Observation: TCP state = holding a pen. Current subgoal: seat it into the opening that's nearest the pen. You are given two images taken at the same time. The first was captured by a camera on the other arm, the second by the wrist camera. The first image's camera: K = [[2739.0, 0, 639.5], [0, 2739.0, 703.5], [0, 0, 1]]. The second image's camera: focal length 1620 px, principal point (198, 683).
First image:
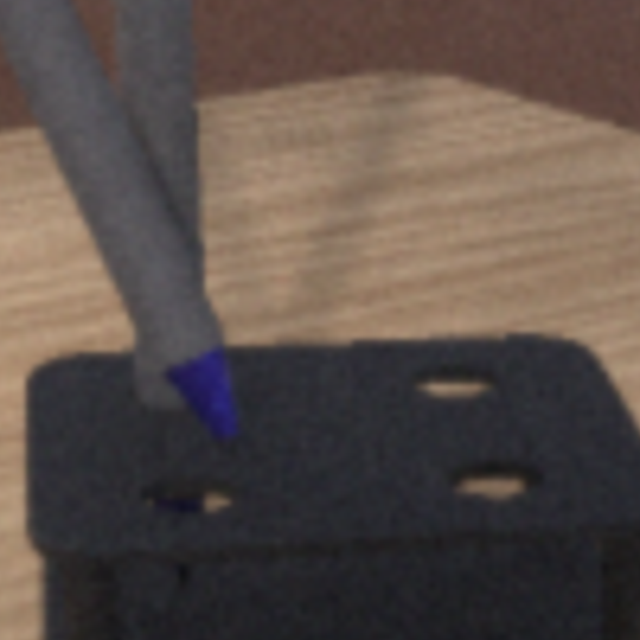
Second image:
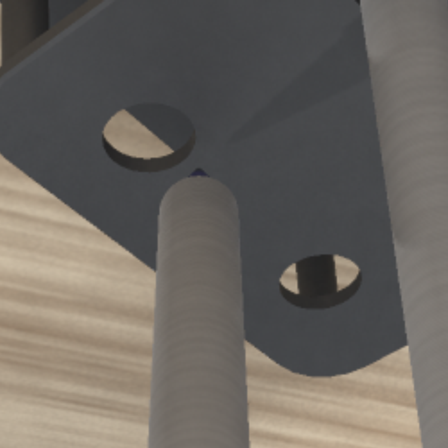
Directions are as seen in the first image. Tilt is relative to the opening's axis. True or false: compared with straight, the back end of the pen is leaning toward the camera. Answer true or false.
false

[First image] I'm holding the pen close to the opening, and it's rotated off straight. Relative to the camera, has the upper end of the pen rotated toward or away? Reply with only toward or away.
away

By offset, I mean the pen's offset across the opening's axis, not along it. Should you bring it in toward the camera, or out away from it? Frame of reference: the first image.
In toward the camera

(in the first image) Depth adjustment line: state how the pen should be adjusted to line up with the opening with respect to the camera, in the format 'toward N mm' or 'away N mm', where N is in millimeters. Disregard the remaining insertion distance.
toward 2.4 mm

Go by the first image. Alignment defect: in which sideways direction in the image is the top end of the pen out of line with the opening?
Left

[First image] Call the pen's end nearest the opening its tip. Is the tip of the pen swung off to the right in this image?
Yes.

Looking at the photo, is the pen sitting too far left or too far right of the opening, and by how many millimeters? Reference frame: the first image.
Too far right, 5.1 mm

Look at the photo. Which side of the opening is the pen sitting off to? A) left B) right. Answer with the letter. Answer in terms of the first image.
B
